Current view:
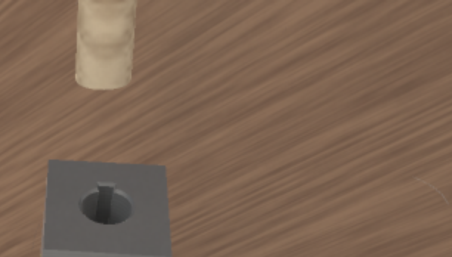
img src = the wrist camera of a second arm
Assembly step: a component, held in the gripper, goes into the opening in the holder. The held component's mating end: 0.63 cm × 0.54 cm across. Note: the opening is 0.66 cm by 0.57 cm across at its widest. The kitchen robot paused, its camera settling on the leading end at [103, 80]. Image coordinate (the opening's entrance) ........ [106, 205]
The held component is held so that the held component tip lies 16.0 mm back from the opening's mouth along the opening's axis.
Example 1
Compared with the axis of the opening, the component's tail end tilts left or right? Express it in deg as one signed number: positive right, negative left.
-5
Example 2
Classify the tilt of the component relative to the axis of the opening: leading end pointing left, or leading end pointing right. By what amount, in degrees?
right, 5°
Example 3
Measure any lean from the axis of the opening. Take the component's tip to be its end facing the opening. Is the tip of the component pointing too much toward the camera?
Yes
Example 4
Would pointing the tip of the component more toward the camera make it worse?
Yes
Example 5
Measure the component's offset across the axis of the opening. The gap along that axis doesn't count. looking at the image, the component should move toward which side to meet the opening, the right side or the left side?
the right side
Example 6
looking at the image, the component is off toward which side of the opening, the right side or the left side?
the left side
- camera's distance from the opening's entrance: 10.6 cm
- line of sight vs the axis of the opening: 50°
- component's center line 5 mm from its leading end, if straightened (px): [109, 35]
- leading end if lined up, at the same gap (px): [126, 82]
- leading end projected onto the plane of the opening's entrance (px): [86, 204]
